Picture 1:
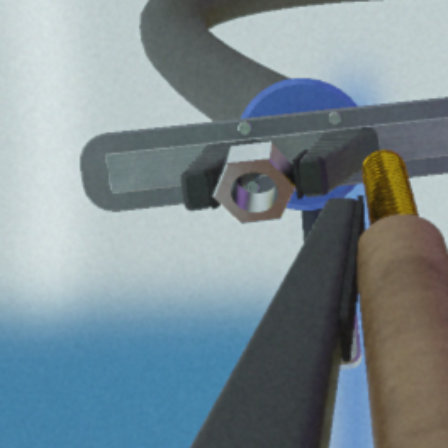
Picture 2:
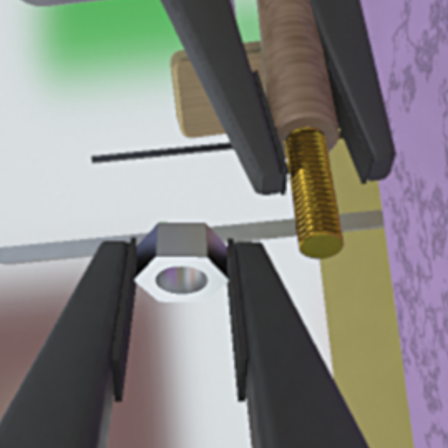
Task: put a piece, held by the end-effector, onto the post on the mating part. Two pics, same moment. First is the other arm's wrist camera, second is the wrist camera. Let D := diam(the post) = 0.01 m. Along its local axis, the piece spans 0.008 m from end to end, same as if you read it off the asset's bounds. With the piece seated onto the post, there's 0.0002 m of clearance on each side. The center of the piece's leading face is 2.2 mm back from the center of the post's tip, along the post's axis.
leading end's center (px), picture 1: (254, 192)
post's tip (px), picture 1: (383, 168)
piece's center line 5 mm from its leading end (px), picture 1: (256, 181)
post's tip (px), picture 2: (321, 247)
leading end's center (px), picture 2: (182, 245)
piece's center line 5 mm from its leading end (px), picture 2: (181, 265)
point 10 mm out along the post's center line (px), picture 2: (327, 288)
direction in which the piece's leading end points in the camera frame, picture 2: [0.00, -0.77, 0.64]
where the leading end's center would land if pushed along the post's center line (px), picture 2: (182, 236)
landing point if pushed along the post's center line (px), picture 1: (253, 197)
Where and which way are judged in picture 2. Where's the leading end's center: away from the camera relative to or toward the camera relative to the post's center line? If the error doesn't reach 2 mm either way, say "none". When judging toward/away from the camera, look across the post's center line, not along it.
toward
